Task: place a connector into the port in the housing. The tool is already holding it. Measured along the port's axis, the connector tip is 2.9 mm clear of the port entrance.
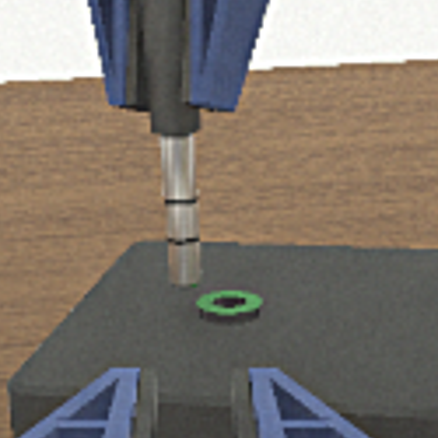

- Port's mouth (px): [229, 302]
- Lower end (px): [186, 285]
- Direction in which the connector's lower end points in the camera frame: [0.07, 0.95, 0.31]
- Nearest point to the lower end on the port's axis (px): [228, 287]
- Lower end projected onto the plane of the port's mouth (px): [187, 299]
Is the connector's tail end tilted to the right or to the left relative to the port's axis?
Left
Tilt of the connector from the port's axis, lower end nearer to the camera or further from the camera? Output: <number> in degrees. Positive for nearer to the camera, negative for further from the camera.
+3
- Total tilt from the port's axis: 3 degrees
